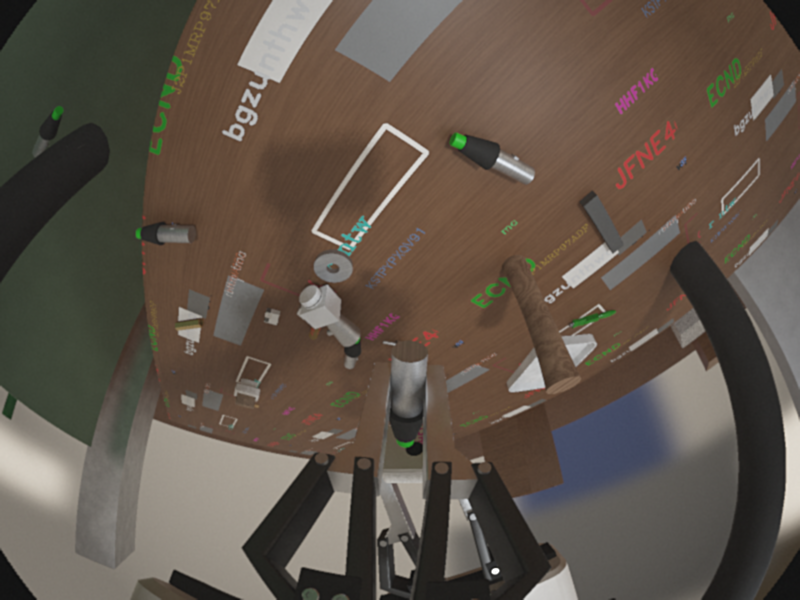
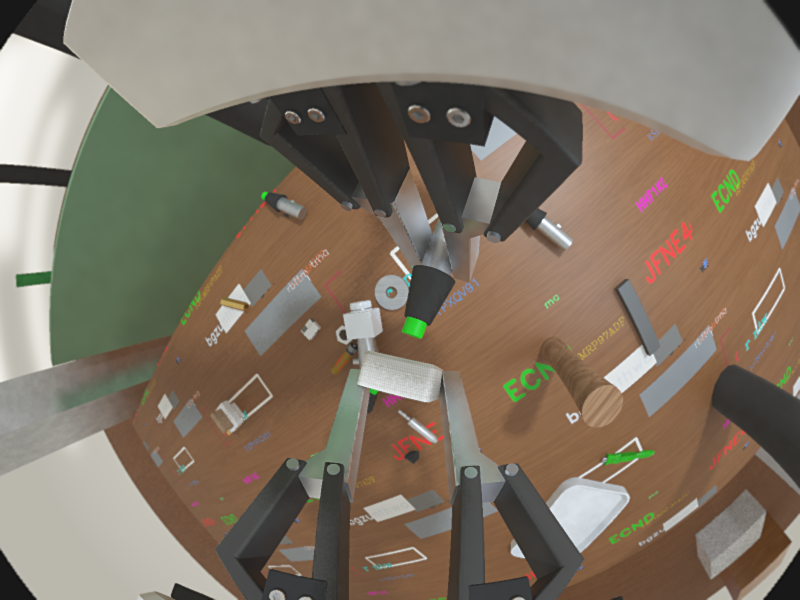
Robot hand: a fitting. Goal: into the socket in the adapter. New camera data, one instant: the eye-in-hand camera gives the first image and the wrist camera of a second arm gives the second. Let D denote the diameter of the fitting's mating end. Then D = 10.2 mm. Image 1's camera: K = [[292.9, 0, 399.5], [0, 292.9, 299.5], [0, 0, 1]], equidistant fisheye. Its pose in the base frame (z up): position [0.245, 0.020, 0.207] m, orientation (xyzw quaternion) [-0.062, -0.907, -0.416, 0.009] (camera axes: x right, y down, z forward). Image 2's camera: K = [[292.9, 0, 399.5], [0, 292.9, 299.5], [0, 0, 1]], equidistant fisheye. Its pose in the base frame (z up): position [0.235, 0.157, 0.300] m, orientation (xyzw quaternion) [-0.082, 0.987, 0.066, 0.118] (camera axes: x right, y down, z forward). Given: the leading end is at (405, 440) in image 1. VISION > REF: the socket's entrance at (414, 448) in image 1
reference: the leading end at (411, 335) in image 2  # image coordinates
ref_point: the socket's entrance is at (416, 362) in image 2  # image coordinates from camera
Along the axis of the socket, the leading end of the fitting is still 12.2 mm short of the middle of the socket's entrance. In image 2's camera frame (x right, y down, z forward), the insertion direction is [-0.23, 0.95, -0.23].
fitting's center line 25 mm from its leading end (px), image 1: (406, 414)
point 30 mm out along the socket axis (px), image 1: (409, 419)
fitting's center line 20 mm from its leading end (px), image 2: (425, 297)
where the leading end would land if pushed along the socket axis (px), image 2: (405, 360)
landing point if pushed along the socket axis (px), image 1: (407, 451)

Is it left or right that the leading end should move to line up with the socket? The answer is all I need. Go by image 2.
right

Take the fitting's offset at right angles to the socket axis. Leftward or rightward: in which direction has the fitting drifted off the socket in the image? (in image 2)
Leftward

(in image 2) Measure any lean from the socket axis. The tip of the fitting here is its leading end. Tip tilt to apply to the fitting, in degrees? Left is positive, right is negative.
-8°

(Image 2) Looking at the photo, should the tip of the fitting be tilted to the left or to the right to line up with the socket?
To the right.
